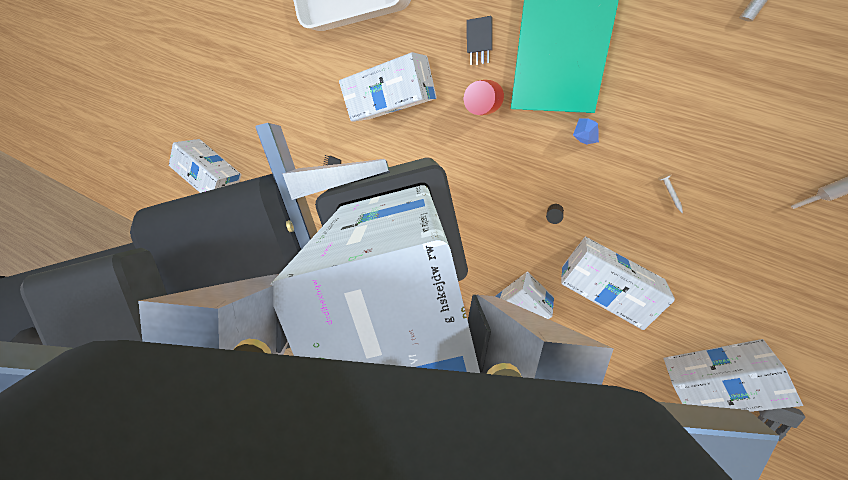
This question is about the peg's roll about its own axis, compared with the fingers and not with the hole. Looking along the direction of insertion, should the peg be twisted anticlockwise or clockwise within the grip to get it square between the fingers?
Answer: clockwise
